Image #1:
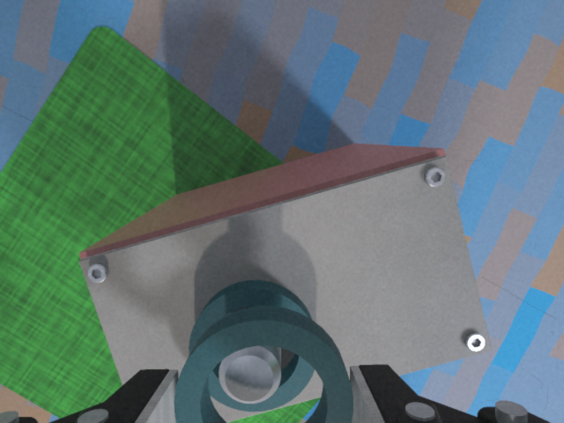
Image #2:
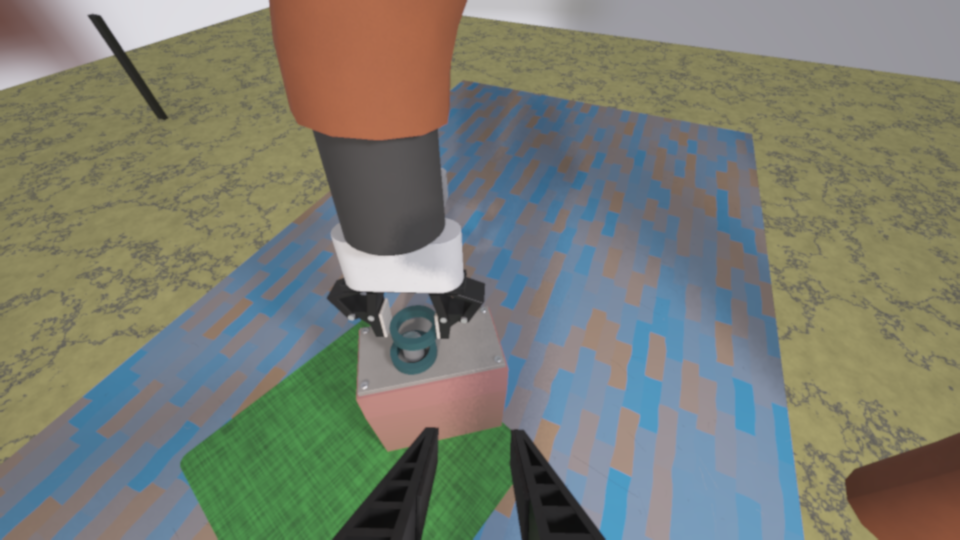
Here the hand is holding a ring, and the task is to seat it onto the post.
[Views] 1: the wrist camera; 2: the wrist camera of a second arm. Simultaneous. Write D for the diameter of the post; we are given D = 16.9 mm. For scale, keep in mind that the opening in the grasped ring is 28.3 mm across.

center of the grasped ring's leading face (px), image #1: (265, 383)
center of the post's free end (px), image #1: (249, 378)
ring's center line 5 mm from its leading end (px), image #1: (264, 395)
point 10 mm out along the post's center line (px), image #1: (245, 402)
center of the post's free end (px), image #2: (410, 338)
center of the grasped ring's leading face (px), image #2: (415, 330)
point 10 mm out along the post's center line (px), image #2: (409, 330)
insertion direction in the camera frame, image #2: [0.01, 0.73, 0.68]
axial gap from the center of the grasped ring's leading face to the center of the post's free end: 6.9 mm
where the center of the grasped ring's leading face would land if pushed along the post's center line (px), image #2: (417, 335)
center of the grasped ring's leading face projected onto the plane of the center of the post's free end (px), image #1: (266, 368)

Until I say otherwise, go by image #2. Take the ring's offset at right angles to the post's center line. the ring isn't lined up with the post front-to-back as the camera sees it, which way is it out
back, away from the camera

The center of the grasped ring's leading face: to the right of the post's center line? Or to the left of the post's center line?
right

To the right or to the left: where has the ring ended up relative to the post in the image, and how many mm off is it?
To the right, 5.3 mm
